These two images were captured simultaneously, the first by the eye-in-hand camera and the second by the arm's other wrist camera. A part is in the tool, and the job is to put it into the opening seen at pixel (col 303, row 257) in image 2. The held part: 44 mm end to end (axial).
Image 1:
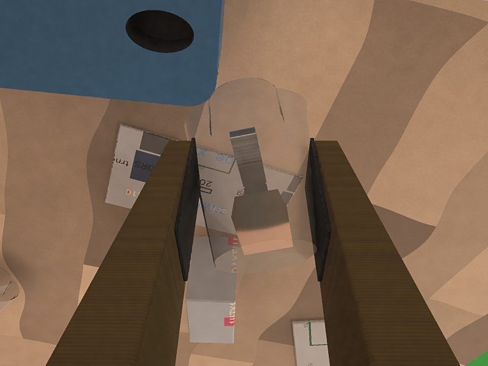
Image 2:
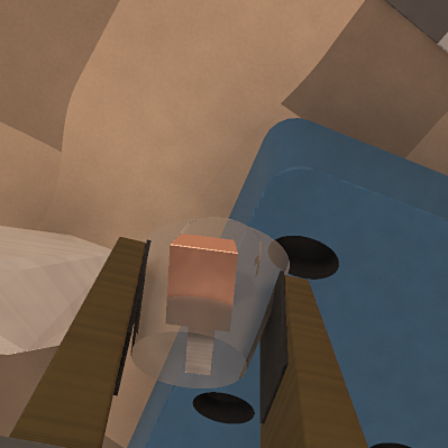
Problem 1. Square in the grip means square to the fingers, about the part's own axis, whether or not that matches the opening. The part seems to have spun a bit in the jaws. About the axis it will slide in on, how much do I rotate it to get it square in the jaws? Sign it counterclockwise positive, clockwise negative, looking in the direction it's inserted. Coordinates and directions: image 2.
-9°

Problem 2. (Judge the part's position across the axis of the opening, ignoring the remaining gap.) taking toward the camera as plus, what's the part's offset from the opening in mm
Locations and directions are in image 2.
+15 mm

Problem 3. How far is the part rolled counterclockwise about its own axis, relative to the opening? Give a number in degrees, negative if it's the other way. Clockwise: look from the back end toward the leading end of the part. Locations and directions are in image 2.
16

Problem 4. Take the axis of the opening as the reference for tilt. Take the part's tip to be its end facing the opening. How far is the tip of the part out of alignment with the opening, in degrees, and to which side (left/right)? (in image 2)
4 degrees, right

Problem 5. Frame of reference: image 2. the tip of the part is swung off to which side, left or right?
right

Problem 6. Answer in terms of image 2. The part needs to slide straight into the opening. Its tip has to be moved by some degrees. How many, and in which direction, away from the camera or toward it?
9 degrees, toward the camera.

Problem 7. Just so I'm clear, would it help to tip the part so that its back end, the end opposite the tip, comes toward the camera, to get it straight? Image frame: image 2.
No

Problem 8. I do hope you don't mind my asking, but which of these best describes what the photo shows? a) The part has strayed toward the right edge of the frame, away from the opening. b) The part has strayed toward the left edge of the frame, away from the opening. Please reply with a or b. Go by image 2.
b

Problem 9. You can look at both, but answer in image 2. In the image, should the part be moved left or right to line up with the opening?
Right
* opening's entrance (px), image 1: [159, 32]
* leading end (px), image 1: [242, 95]
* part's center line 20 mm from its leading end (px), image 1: [250, 154]
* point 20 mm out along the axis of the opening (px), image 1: [144, 68]
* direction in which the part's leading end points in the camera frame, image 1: [-0.09, -0.75, 0.66]
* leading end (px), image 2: [221, 240]
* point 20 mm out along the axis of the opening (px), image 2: [308, 311]
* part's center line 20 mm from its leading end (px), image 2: [209, 285]
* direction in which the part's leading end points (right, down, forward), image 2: [0.04, -0.49, 0.87]
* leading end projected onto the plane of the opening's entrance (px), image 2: [224, 201]
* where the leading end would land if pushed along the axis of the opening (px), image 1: [243, 66]

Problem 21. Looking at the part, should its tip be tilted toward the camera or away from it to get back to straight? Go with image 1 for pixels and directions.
away

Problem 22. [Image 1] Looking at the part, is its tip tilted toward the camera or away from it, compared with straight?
toward
